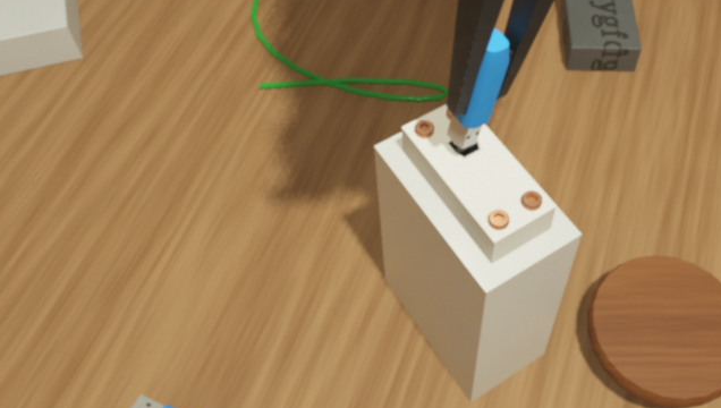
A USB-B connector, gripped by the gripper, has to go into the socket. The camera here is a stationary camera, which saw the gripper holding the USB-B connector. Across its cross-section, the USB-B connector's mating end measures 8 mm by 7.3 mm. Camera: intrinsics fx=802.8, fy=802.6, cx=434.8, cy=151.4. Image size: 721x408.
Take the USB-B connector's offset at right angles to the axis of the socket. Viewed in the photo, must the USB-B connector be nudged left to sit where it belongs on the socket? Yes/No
No
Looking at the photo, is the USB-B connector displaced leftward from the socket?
Yes
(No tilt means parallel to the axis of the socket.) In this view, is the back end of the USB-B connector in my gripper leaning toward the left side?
No
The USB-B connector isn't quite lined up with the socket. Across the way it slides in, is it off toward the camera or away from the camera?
toward
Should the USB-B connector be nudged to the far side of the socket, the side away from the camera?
Yes
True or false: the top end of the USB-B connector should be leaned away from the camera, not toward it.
False
